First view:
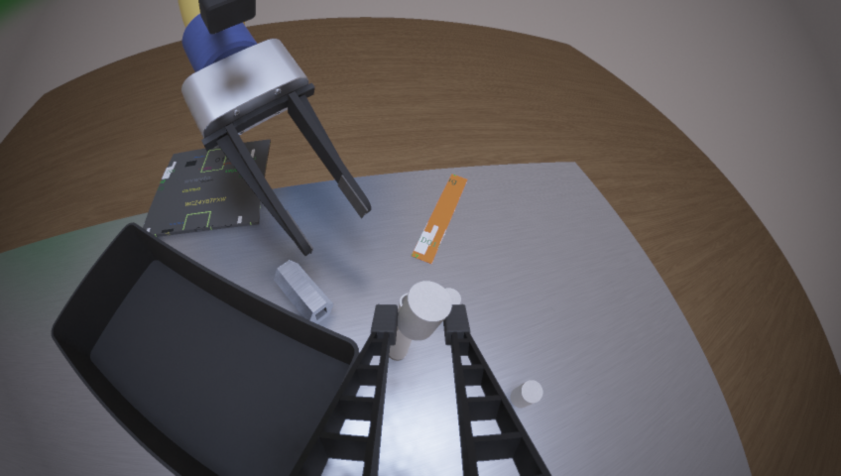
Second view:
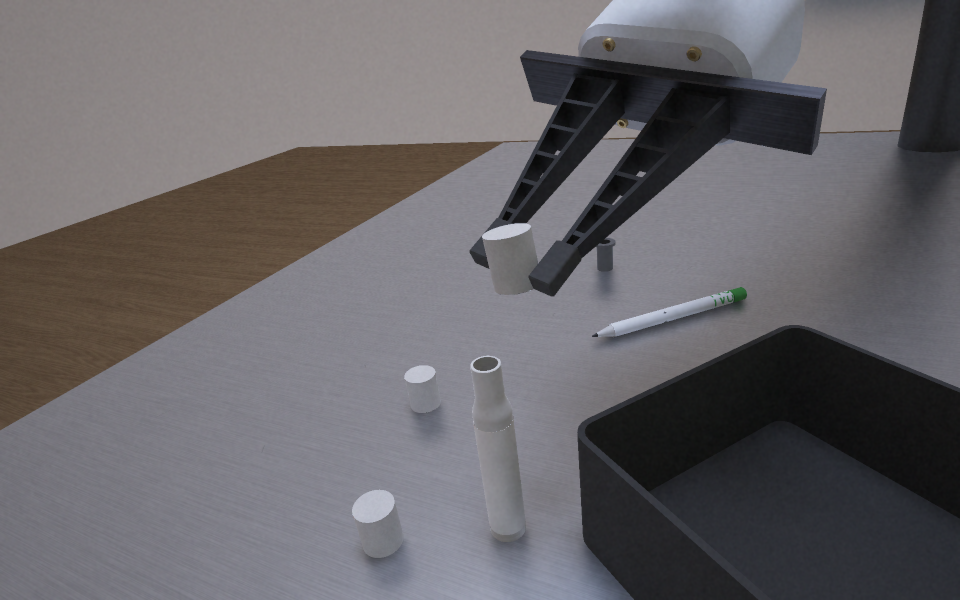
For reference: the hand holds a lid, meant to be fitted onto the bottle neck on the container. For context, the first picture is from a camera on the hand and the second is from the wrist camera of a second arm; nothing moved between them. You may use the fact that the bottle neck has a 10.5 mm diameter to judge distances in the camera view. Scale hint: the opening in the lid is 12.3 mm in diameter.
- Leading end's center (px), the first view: (415, 322)
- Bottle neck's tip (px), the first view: (410, 302)
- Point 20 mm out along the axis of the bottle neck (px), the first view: (415, 281)
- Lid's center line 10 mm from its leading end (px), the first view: (422, 312)
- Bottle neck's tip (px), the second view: (485, 363)
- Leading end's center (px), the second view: (518, 285)
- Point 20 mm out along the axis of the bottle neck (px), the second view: (478, 311)
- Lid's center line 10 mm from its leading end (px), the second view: (512, 258)
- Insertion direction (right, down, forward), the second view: [0.12, 0.89, 0.45]
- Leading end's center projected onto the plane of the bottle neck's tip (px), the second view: (523, 337)
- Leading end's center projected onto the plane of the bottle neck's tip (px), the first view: (409, 339)

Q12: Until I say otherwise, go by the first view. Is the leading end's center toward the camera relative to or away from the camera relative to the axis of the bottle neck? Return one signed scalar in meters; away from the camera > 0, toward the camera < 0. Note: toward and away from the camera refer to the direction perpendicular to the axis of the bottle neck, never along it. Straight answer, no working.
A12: -0.020

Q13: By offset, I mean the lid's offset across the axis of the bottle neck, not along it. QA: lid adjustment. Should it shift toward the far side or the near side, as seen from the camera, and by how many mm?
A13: Far side, 20 mm

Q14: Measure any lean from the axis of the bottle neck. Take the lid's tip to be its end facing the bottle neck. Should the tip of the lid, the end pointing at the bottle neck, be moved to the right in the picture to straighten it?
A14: Yes

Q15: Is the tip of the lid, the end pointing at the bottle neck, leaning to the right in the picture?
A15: No

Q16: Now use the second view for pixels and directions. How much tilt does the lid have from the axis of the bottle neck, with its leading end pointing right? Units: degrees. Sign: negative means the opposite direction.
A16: 6

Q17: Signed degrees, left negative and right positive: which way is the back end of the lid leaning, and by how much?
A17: -6°

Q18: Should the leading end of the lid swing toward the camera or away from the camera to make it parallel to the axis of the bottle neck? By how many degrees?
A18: 5° away

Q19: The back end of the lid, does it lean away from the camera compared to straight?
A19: Yes
